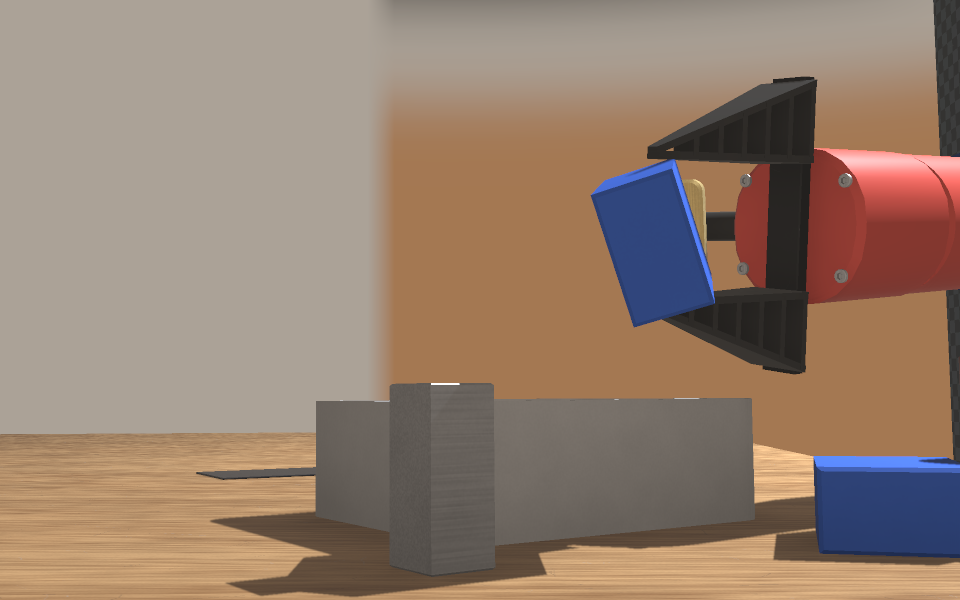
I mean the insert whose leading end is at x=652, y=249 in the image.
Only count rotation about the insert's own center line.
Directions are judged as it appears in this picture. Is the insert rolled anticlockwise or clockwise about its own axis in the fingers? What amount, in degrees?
Anticlockwise, 19 degrees
